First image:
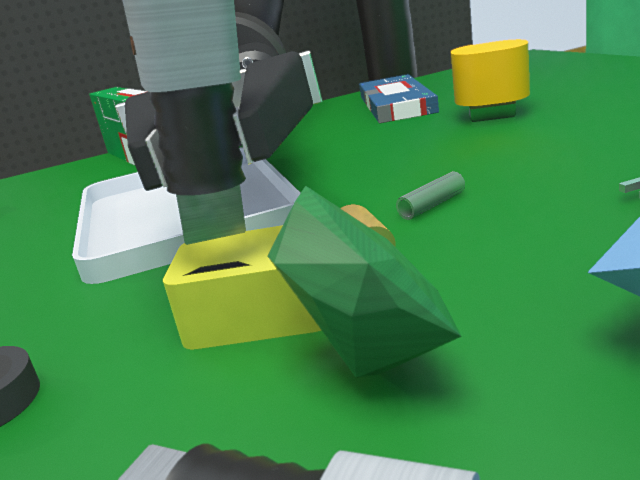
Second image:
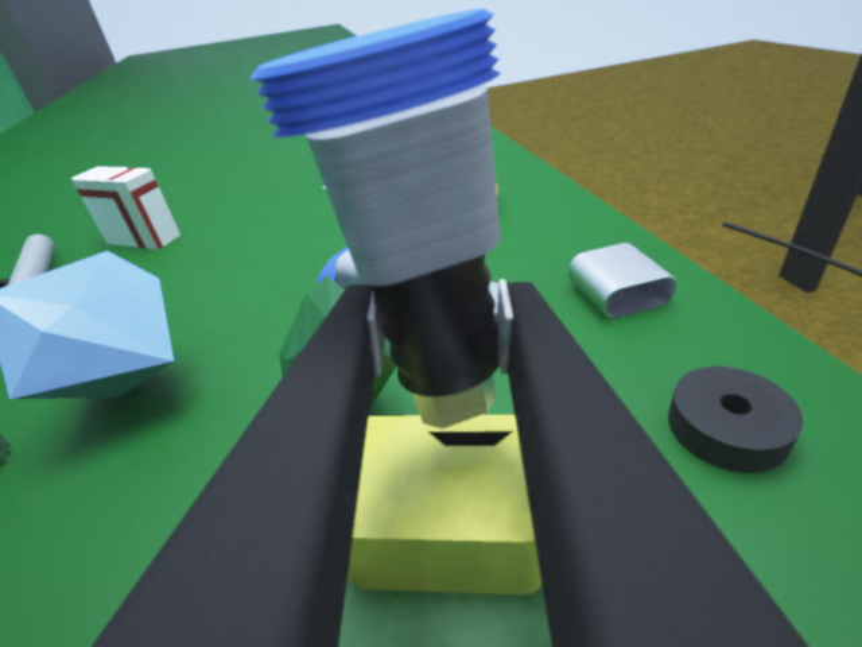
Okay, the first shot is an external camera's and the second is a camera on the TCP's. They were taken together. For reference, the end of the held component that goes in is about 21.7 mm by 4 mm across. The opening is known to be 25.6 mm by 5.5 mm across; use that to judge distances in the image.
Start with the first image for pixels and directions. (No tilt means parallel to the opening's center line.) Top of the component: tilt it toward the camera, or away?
Away

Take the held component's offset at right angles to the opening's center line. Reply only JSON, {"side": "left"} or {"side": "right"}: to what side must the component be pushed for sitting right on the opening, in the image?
{"side": "left"}

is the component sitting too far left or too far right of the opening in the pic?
too far right

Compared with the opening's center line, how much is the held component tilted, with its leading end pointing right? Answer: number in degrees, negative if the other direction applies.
-5.1

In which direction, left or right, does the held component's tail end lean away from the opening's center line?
Right

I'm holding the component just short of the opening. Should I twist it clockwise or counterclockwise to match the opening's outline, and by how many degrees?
Clockwise, 20.6 degrees.

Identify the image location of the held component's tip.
[214, 236]

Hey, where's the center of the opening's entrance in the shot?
[217, 267]

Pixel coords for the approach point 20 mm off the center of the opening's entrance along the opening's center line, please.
[204, 215]

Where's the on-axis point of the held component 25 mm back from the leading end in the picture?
[204, 168]

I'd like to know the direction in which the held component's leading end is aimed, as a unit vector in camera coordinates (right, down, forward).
[0.08, 0.91, 0.41]

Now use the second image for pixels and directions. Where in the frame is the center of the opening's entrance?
[469, 438]

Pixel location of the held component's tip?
[462, 416]

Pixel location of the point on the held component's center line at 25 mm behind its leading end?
[445, 345]

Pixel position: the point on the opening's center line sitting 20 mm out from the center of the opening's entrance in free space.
[465, 388]

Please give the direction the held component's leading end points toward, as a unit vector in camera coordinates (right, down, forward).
[0.20, 0.79, 0.58]

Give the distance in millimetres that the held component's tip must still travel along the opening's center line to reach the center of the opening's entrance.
11.0 mm

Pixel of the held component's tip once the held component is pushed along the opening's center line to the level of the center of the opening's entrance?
[465, 442]

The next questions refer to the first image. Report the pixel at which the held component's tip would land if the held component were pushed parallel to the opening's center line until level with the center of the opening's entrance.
[222, 264]

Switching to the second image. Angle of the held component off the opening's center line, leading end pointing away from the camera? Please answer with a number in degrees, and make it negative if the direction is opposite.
-0.7

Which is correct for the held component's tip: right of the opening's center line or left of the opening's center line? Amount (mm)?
1.5 mm left

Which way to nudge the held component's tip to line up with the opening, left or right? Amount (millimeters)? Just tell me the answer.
1.5 mm right

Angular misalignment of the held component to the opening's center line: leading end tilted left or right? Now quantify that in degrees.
5.3° right

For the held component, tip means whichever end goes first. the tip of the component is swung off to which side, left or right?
right
